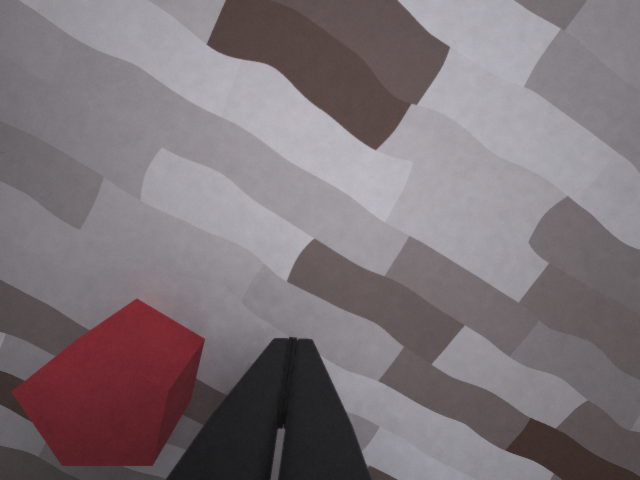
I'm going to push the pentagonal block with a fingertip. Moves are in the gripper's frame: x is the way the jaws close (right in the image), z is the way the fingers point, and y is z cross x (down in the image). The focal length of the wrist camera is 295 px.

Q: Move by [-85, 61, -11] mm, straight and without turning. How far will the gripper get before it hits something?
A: About 46 mm

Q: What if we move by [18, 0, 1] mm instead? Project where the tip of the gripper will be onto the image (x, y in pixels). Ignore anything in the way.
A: [343, 343]

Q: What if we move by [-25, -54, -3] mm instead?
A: [198, 197]

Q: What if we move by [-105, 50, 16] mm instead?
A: [80, 395]

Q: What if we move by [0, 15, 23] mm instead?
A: [299, 332]
